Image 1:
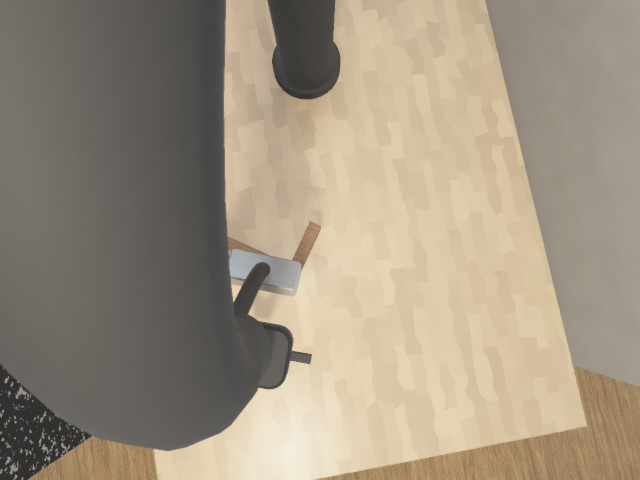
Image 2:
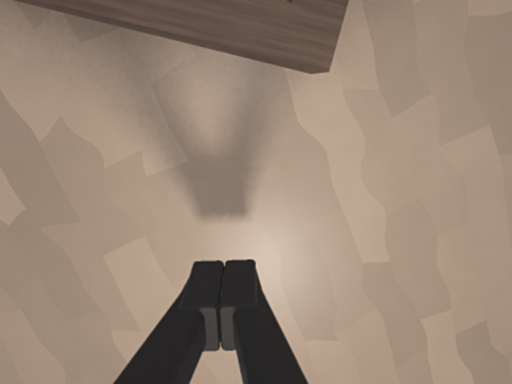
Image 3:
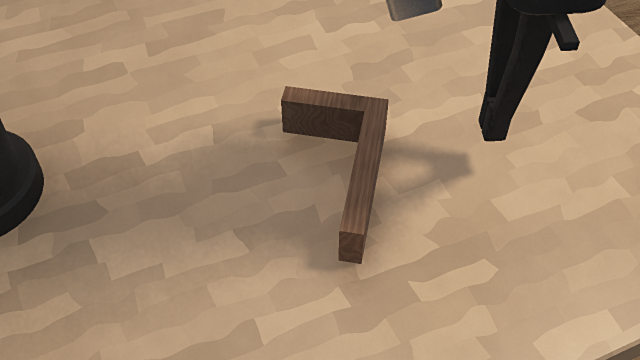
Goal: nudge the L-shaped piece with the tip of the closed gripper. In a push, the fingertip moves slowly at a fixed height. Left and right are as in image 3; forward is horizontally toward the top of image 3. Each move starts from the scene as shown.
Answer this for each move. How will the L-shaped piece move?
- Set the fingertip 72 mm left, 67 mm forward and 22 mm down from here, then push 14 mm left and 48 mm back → It slides along with almost no turn.
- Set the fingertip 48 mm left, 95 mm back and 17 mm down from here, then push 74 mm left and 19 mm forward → It slides, and turns clockwise by about 25° (seen from above).
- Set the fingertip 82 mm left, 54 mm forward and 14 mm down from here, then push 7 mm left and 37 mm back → It slides along with almost no turn.
